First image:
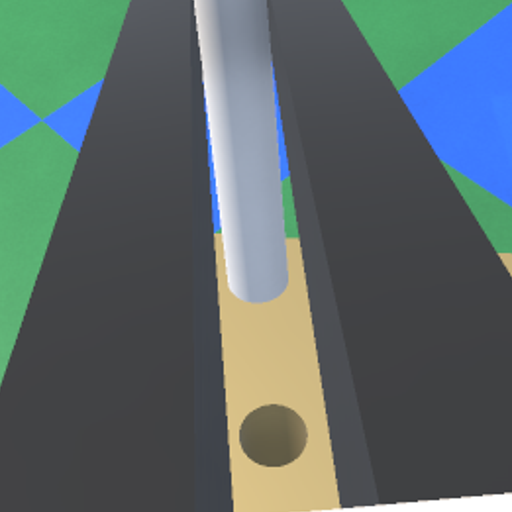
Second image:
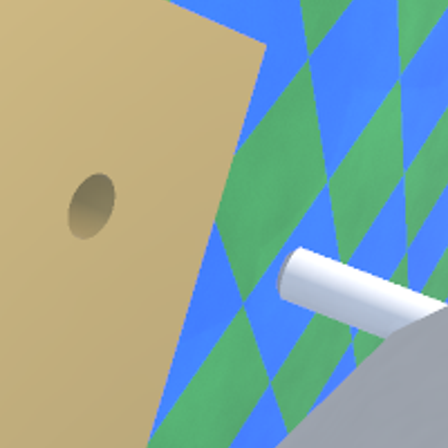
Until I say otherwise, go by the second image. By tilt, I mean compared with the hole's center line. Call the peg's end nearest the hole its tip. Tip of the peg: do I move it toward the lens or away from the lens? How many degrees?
Away from the lens, 5°

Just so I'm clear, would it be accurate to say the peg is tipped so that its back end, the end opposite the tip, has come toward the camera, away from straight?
No

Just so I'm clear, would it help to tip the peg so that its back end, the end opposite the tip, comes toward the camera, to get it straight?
Yes

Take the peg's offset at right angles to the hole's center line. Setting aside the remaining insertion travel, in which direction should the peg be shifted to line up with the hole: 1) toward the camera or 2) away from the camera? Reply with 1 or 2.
1

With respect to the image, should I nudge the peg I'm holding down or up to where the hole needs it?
down

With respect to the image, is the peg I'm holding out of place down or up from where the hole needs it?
up

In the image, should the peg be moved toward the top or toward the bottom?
Bottom

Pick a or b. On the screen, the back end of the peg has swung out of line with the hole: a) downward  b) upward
b

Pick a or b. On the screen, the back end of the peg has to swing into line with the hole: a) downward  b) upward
a
